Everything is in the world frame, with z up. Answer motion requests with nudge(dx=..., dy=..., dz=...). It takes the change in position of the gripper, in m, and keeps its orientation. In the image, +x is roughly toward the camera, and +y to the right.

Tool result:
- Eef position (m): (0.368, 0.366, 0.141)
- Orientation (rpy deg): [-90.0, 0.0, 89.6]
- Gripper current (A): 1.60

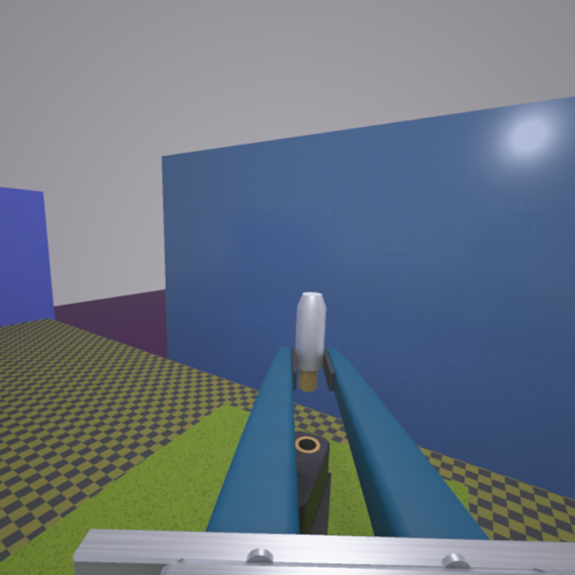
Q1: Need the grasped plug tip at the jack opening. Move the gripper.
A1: nudge(dx=0.004, dy=0.001, dz=-0.031)
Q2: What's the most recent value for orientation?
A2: [-90.0, 0.0, 89.6]
